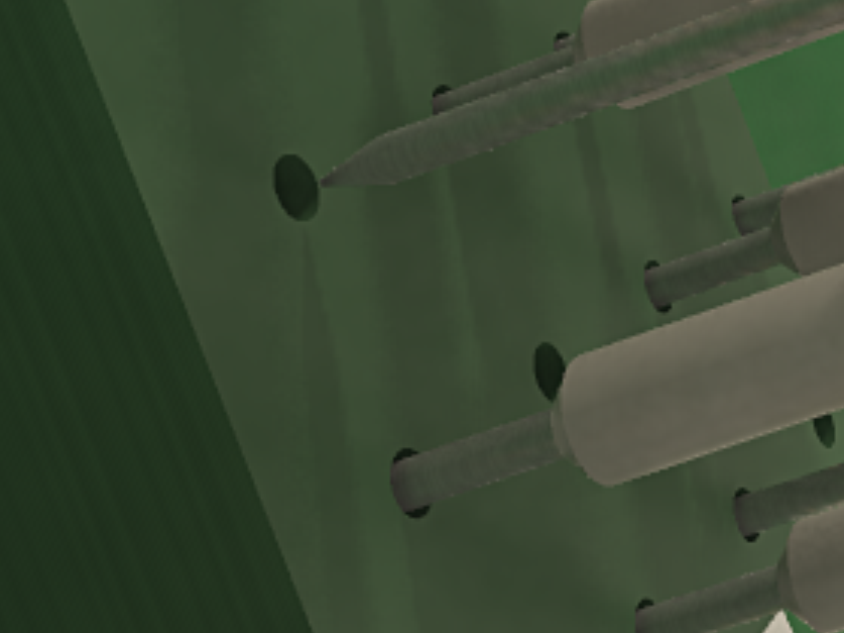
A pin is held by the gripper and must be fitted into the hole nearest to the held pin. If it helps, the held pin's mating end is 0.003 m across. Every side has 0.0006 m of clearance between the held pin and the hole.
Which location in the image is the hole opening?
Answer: (296, 187)
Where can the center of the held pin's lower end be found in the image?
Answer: (321, 183)
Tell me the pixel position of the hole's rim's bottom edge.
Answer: (308, 220)
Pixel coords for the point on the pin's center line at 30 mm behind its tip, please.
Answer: (777, 18)
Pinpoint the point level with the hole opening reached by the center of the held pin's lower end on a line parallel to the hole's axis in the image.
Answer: (300, 191)
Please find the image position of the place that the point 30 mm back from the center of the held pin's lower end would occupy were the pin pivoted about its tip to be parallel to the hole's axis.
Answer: (775, 15)
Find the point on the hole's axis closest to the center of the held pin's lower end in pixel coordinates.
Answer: (317, 179)
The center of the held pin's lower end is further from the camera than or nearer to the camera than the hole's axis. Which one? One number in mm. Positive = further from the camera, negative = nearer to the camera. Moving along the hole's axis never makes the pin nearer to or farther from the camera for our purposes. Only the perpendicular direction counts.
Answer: 0
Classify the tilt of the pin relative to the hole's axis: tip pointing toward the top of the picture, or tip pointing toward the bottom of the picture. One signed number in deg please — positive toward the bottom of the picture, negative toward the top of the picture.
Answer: -0.3
